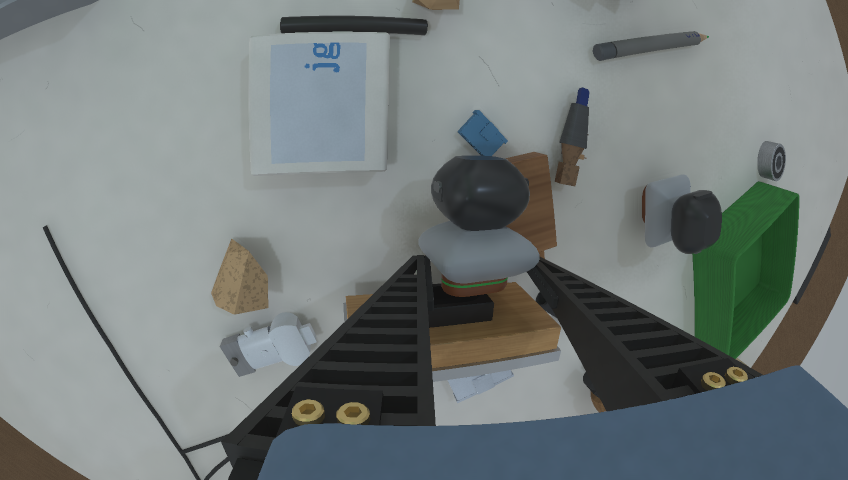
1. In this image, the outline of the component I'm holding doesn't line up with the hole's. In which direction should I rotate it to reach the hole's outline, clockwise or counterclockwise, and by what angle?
Clockwise, 4°.
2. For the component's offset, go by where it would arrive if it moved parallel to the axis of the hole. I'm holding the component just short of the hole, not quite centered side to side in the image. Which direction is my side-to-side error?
Rightward.
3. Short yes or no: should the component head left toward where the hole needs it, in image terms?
Yes
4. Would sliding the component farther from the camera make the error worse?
Yes
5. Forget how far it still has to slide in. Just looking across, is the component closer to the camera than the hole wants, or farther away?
farther away
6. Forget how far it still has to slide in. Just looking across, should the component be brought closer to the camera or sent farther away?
closer
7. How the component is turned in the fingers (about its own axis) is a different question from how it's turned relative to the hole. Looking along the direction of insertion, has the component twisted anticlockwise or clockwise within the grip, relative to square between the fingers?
anticlockwise
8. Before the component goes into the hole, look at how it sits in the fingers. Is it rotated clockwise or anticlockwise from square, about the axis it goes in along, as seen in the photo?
It's rotated anticlockwise from square.
